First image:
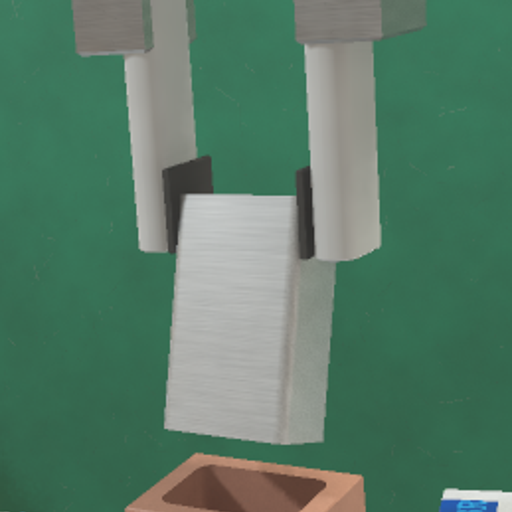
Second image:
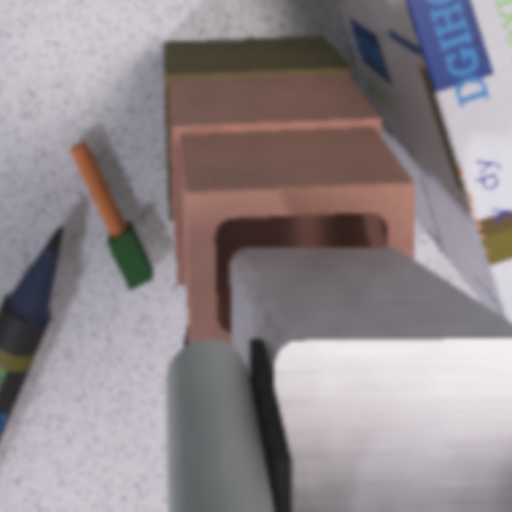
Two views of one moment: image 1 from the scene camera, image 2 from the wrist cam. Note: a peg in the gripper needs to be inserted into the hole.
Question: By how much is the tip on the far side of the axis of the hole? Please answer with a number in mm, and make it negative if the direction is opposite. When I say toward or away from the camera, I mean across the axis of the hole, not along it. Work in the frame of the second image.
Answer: -1

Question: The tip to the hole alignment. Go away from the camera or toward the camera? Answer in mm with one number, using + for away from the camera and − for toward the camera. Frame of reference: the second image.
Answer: +1

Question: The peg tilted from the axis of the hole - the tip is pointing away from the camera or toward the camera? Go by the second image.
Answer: Away

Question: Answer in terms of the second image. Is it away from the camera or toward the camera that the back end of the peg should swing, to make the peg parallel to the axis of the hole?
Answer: Away

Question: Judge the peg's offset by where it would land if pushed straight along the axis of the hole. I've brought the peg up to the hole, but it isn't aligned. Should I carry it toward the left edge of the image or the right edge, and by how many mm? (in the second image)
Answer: The left edge, 1 mm

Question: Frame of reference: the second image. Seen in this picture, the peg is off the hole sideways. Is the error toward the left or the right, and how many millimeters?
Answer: Toward the right, 1 mm

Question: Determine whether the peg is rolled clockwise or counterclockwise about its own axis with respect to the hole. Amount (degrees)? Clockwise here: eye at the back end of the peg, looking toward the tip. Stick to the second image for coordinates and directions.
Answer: Clockwise, 1.8°
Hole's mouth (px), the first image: (243, 491)
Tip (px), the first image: (242, 434)
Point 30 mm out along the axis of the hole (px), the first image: (233, 384)
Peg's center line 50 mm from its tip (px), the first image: (257, 242)
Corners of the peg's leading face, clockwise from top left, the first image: (159, 428), (206, 425), (327, 441), (283, 444)
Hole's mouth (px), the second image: (302, 273)
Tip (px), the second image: (322, 314)
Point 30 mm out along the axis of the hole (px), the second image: (334, 370)
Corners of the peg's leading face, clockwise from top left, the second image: (230, 248), (406, 247), (417, 383), (233, 385)
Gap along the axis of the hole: 16 mm
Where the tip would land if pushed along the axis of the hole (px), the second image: (306, 269)
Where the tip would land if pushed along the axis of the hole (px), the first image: (248, 490)
